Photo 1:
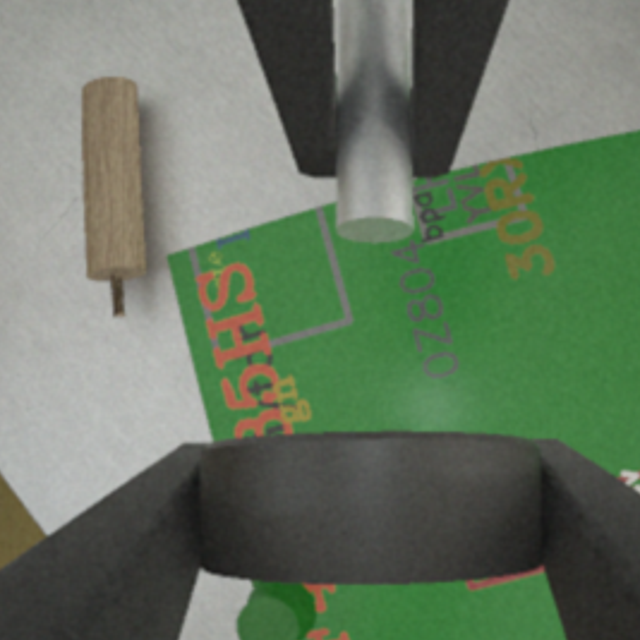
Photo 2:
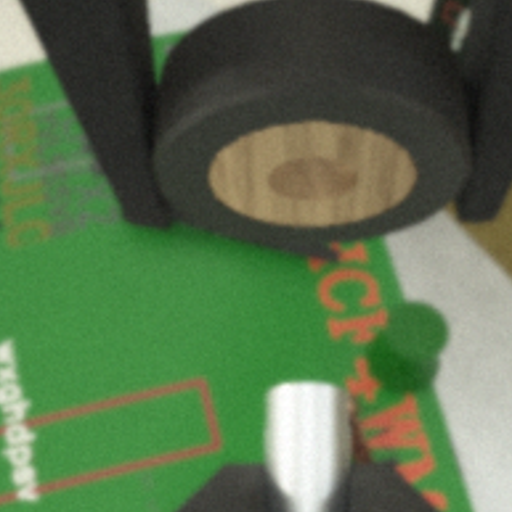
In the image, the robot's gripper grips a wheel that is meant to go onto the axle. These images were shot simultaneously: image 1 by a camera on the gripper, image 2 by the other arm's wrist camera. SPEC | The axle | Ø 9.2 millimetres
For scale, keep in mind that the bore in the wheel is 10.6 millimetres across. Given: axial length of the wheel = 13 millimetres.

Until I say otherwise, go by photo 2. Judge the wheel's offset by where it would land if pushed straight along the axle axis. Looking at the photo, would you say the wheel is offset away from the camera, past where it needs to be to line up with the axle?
No
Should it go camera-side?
No.
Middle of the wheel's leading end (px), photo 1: [370, 444]
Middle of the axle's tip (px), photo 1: [374, 230]
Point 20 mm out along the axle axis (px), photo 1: [375, 393]
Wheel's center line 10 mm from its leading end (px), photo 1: [371, 534]
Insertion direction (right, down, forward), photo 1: [0.00, -1.00, 0.01]
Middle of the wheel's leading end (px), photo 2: [312, 180]
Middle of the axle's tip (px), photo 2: [307, 395]
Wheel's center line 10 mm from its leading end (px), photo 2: [311, 112]
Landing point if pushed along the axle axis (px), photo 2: [313, 388]
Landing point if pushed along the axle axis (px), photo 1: [369, 222]
